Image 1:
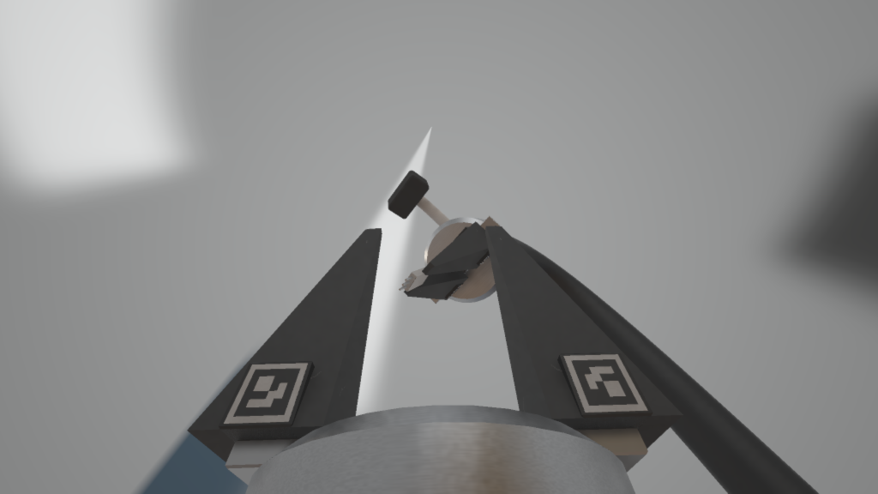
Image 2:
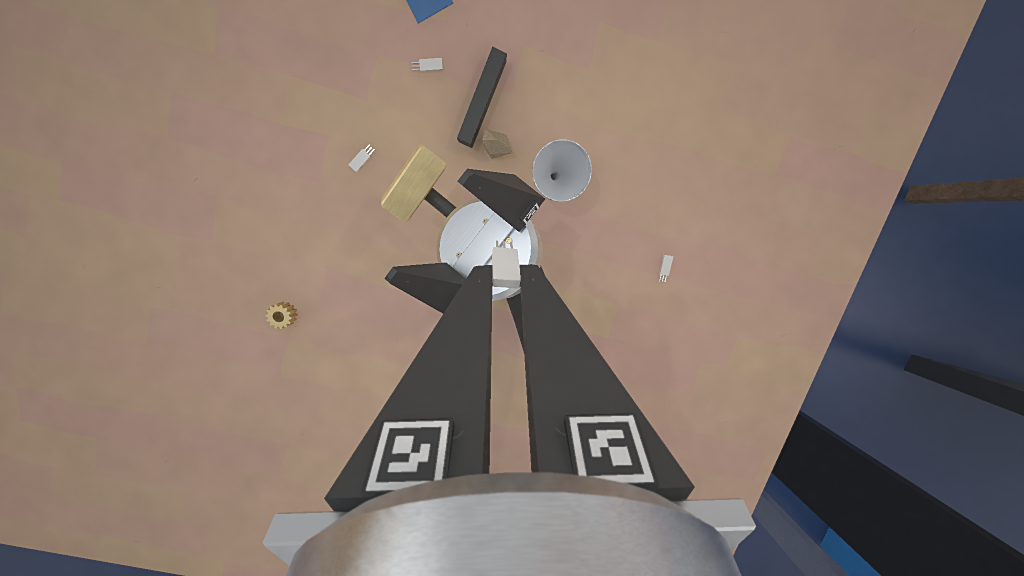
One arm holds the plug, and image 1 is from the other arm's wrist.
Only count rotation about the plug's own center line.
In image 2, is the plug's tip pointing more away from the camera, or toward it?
away
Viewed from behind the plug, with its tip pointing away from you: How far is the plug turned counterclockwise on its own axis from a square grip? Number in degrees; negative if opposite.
-8
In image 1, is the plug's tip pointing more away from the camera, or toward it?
toward
